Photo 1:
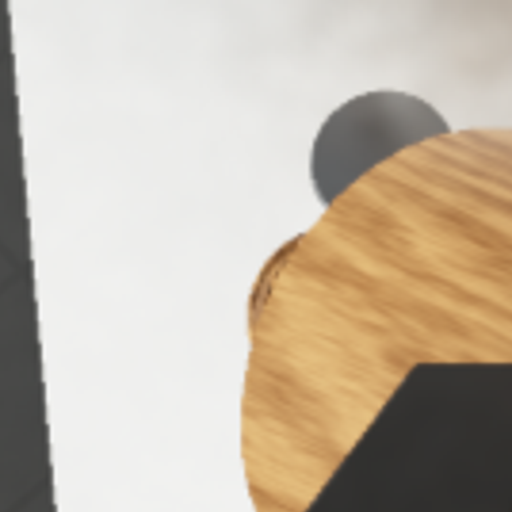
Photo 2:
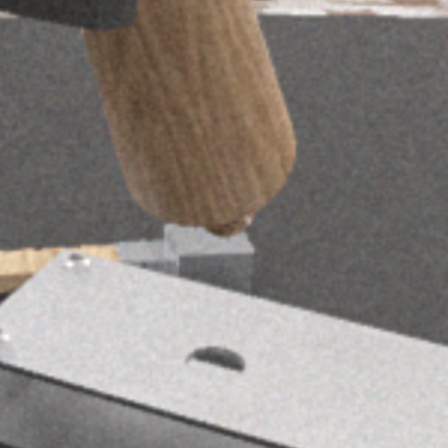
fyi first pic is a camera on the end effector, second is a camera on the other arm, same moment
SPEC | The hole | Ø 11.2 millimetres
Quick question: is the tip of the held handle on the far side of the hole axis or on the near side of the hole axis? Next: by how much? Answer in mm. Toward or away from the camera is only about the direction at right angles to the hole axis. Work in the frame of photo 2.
far side, 2.5 mm
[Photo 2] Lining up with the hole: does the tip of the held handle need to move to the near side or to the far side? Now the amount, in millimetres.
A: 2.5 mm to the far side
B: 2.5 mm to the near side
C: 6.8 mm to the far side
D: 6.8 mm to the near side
B
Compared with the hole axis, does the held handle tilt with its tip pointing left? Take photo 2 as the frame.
no
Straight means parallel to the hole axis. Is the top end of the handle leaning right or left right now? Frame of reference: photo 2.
Left
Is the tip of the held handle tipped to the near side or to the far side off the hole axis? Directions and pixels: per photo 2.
far side
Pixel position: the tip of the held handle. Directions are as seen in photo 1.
(311, 302)
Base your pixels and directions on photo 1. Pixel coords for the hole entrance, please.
(383, 162)
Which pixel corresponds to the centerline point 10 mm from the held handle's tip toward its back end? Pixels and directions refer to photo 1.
(388, 336)
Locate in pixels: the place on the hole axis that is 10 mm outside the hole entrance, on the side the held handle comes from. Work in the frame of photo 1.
(372, 200)
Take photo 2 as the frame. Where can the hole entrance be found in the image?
(215, 363)
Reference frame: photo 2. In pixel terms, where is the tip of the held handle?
(227, 214)
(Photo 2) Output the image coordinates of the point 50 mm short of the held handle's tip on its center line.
(169, 26)
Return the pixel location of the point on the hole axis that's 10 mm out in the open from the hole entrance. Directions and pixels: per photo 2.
(219, 316)
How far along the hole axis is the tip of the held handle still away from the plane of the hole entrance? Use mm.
29.1 mm
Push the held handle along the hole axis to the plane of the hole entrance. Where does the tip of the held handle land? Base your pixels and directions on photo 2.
(215, 355)
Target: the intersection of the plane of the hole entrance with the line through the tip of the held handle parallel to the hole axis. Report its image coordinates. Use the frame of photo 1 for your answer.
(353, 178)
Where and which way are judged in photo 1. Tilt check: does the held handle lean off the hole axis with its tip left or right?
left
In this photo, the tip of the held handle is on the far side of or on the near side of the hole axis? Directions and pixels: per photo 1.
far side
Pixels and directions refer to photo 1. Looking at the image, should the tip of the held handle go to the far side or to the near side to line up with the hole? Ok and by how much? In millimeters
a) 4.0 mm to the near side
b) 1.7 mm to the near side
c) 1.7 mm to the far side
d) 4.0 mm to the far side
b
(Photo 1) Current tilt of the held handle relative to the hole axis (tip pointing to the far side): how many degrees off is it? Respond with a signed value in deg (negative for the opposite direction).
+13
